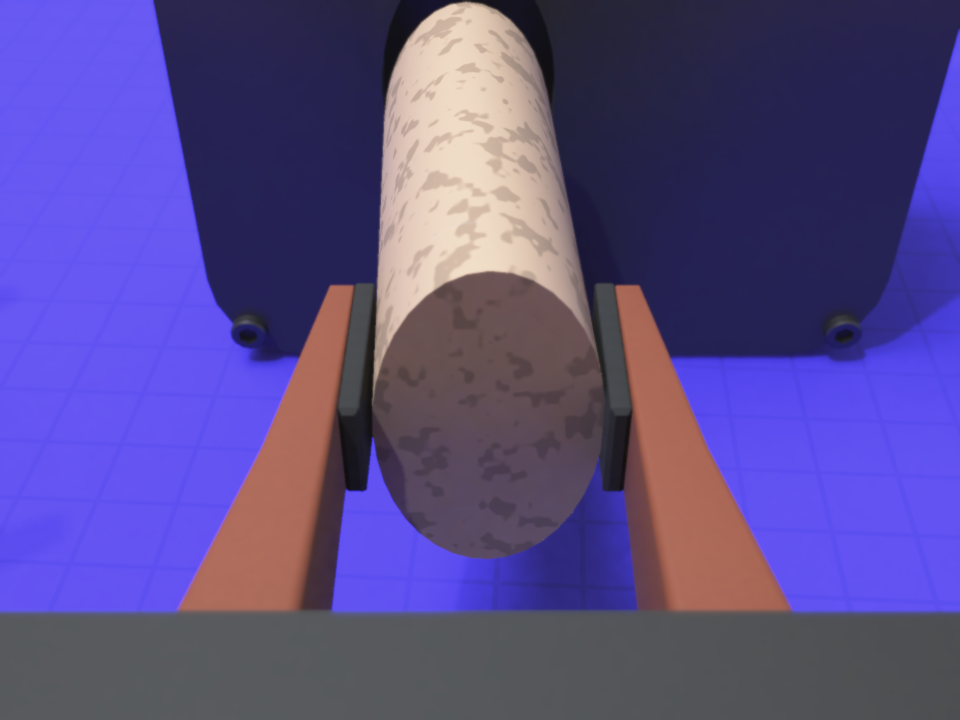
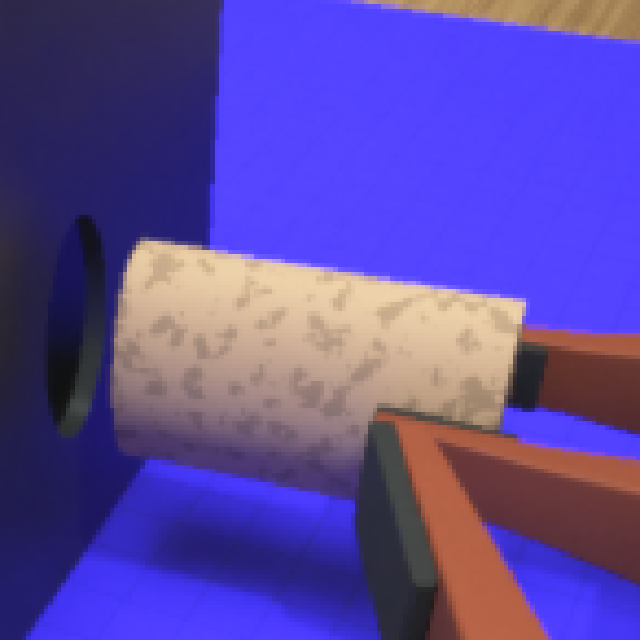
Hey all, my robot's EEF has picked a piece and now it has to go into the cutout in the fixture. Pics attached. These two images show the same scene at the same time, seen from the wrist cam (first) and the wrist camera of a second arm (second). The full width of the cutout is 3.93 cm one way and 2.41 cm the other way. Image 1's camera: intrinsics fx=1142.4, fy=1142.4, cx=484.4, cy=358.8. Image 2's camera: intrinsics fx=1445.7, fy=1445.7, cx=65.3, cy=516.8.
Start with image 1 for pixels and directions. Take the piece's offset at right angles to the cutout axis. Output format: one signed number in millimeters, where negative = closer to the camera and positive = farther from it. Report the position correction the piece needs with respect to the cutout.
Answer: -1.3
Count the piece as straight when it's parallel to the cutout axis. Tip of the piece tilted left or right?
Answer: Left
